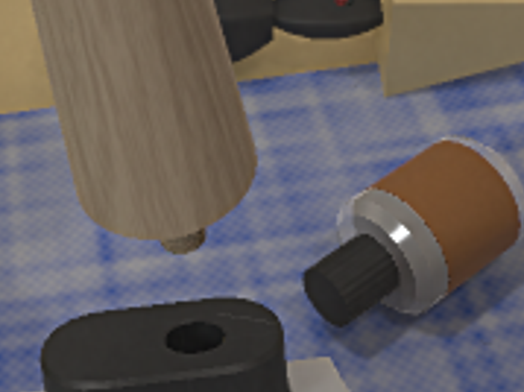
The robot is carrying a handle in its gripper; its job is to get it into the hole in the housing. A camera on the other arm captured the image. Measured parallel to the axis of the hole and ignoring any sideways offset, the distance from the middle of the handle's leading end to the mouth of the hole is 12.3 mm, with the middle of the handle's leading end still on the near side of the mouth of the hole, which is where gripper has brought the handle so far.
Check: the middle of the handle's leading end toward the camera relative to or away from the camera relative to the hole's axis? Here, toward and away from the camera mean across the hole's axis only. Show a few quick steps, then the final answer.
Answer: Tip at (183,237), hole at (194,335)
Gap along the axis ≈ 12.3 mm
Pushed straight in, it lands at (193,325)
Its miss has a component of 10.7 px away from the camera
Scale that way ≈ 4.24 px/mm
Offset = 10.7 / 4.24 = 2.5 mm
Answer: away

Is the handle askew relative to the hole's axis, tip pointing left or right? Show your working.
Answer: Tip at (183,237)
30 mm back along its center line: (135,54)
If it were straight, that would be at (157,0)
The difference has a component of 26.8 px left
At about 9.09 px/mm, that's 26.8 / 9.09 = 2.9 mm
Its back end leans asin(2.9 / 30) = 6° that way, so its tip points right
Answer: right

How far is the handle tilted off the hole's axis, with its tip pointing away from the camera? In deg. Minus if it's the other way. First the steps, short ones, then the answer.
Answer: If it were straight, the handle would be seen about 63° from end-on
It's seen about 41° from end-on
Its back end leans 63 - 41 = 22° toward the camera, so its tip points away from the camera
Answer: 22

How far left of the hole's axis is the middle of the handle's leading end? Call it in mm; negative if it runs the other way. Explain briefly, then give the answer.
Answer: Tip at (183,237), hole at (194,335)
Gap along the axis ≈ 12.3 mm
Pushed straight in, it lands at (193,325)
Its miss has a component of 0.4 px left
Scale that way ≈ 8.07 px/mm
Offset = 0.4 / 8.07 = 0.0 mm
Answer: 0.0

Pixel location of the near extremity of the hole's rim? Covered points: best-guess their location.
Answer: (196,351)

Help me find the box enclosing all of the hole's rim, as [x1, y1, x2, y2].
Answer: [164, 320, 224, 352]

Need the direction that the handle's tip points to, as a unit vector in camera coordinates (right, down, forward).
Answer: [0.19, 0.74, 0.64]
